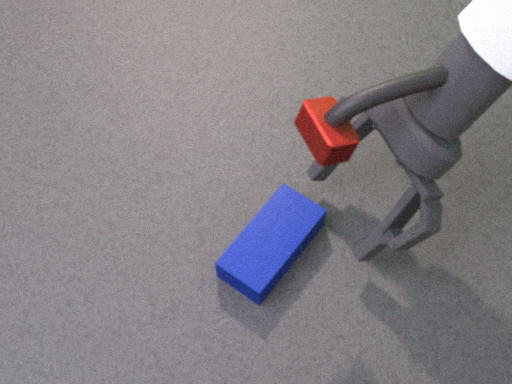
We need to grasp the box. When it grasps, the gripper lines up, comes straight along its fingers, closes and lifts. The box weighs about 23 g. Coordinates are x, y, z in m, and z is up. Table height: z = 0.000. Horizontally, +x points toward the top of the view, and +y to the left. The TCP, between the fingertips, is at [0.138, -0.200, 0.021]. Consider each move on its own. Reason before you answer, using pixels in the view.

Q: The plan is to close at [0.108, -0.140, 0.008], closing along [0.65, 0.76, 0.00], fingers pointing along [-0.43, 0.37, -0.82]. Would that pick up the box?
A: Open fingertips: [229, 231] and [295, 282]
Their height above the table: 0.008 m
Way in: clear.
The fingers overlap it by 0.026 m from their tips.
Width at the pads: 0.043 m
Once gripped, the pads press on it head-on.
Weight: about 23 g
Center of mass: [271, 243]
The pads can hold that.
Answer: Yes

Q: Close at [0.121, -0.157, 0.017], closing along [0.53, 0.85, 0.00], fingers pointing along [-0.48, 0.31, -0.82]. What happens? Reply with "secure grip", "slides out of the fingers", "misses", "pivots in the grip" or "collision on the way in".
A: Open fingertips: [245, 215] and [320, 256]
Their height above the table: 0.017 m
Way in: clear.
The fingers overlap it by 0.014 m from their tips.
Width at the pads: 0.043 m
Once gripped, the pads press on it about 5° from head-on.
Weight: about 23 g
Center of mass: [271, 243]
The pads can hold that.
Answer: secure grip

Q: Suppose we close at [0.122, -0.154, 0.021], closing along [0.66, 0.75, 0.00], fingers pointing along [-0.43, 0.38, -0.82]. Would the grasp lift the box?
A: Open fingertips: [245, 207] and [312, 258]
Their height above the table: 0.021 m
Way in: clear.
The fingers overlap it by 0.010 m from their tips.
Width at the pads: 0.043 m
Once gripped, the pads press on it about 5° from head-on.
Weight: about 23 g
Center of mass: [271, 243]
The pads can hold that.
Answer: Yes.

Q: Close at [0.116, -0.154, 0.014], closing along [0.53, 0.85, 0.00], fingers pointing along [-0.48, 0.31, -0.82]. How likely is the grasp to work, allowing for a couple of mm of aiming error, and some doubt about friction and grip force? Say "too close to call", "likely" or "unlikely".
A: Open fingertips: [243, 222] and [317, 263]
Their height above the table: 0.014 m
Way in: clear.
The fingers overlap it by 0.017 m from their tips.
Width at the pads: 0.043 m
Once gripped, the pads press on it head-on.
Weight: about 23 g
Center of mass: [271, 243]
The pads can hold that.
Answer: likely

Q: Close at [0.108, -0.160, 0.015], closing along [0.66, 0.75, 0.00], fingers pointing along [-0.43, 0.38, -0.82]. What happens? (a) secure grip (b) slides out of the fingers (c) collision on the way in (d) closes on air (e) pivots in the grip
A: Open fingertips: [254, 226] and [321, 277]
Their height above the table: 0.015 m
Way in: a finger hits the box at [263, 205].
Answer: c

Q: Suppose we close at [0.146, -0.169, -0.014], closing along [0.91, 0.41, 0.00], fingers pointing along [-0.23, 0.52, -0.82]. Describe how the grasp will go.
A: Open fingertips: [278, 194] and [313, 260]
Their height above the table: -0.014 m
Way in: a finger hits the table at [335, 246].
Answer: A finger hits the table on the way in.

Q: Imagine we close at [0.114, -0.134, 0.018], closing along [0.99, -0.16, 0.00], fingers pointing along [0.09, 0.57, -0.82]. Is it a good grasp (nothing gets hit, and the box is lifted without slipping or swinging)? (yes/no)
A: Open fingertips: [246, 283] and [261, 206]
Their height above the table: 0.018 m
Way in: a finger hits the box at [262, 291].
Answer: no

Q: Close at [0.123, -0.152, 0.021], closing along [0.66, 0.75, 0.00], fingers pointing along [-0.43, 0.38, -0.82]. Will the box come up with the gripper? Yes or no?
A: Open fingertips: [244, 207] and [311, 257]
Their height above the table: 0.021 m
Way in: clear.
The fingers overlap it by 0.009 m from their tips.
Width at the pads: 0.043 m
Once gripped, the pads press on it about 5° from head-on.
Weight: about 23 g
Center of mass: [271, 243]
The pads can hold that.
Answer: Yes
